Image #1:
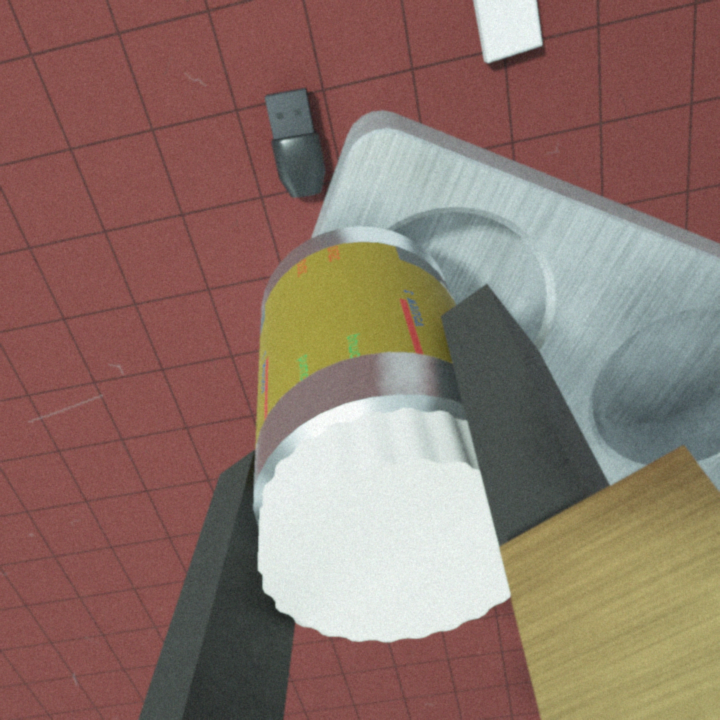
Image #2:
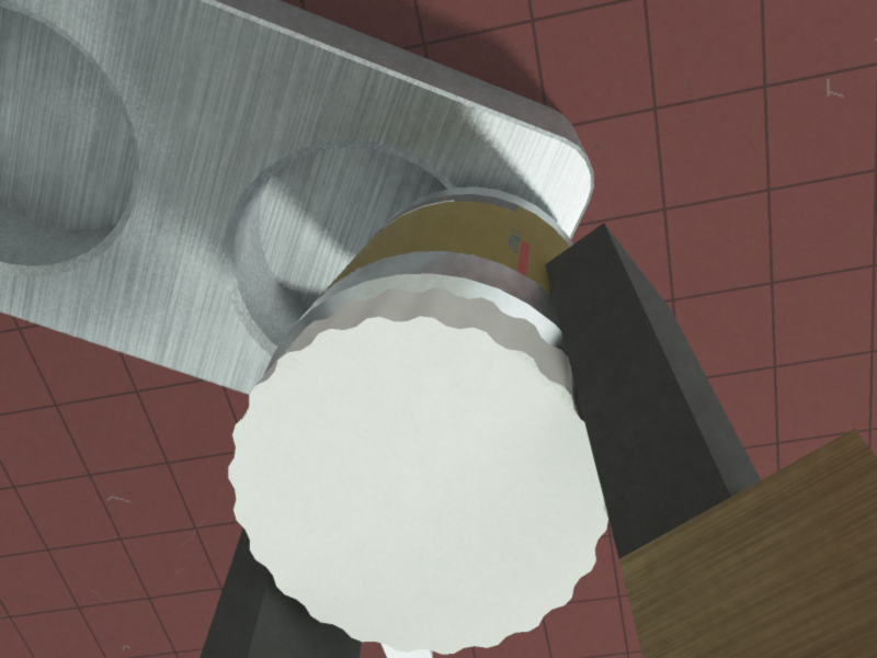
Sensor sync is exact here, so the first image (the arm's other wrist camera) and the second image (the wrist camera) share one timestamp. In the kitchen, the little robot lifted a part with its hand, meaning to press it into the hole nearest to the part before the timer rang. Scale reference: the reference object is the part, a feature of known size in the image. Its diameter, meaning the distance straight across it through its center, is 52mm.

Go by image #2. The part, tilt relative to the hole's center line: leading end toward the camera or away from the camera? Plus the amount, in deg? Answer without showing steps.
away, 6°

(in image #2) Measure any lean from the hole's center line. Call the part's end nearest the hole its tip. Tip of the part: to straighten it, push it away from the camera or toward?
Toward

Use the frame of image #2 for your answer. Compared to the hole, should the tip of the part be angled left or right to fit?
Left.

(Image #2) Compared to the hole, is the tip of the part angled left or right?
Right.

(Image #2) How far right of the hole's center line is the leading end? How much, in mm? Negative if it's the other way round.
+27

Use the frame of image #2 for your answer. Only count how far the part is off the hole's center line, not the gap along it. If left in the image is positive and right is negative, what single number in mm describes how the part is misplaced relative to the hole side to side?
-27 mm
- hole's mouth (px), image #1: (447, 312)
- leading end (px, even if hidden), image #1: (355, 310)
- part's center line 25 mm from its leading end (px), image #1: (365, 362)
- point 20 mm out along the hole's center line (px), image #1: (457, 344)
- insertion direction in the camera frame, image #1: [0.00, -0.49, 0.87]
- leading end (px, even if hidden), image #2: (472, 300)
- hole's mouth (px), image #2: (356, 274)
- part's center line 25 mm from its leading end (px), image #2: (460, 339)
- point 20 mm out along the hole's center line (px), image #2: (344, 311)
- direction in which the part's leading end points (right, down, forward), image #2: [0.13, -0.33, 0.93]
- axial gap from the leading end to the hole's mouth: 6 mm
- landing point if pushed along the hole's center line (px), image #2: (472, 290)
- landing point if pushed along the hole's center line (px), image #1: (355, 302)
